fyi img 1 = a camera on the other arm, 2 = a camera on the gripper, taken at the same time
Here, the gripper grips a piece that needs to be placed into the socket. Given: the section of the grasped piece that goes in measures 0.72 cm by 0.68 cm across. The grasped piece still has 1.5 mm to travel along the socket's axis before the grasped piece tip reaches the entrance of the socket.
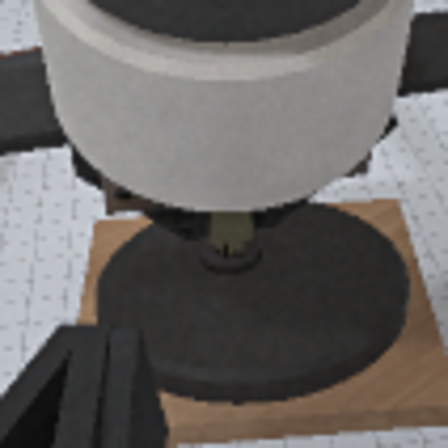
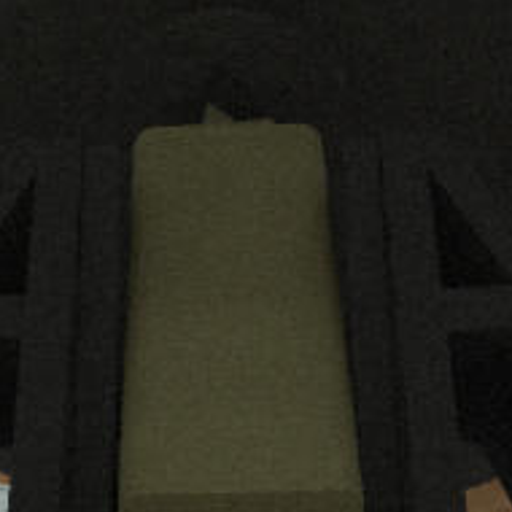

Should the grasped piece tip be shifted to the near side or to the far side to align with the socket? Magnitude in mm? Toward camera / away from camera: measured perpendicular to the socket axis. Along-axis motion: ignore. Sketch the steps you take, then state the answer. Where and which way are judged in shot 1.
Shot 1: tip at (230,247), socket at (230,249)
Shot 2: tip at (226,145), socket at (227,115)
Let g be the gap along the axis, d the offset away from shot 1's camera, and s the offset to the right in shot 1
s ≈ 0.1 mm
In shot 1 it looks 0.5 mm out along the axis: 0.84 g + 0.55 d = 0.5
In shot 2 it looks 2.0 mm out along the axis: 0.57 g - 0.81 d + 0.12 s = 2.0
Solving: g = 1.5 mm, d = -1.4 mm
Final answer: Far side, 1.4 mm

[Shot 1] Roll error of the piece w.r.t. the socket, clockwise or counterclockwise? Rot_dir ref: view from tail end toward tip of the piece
Counterclockwise
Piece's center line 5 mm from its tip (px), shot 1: (229,231)
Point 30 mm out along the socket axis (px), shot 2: (240,459)
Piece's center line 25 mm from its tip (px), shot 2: (236,426)
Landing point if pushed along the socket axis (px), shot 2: (225,132)
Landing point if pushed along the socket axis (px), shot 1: (230,252)
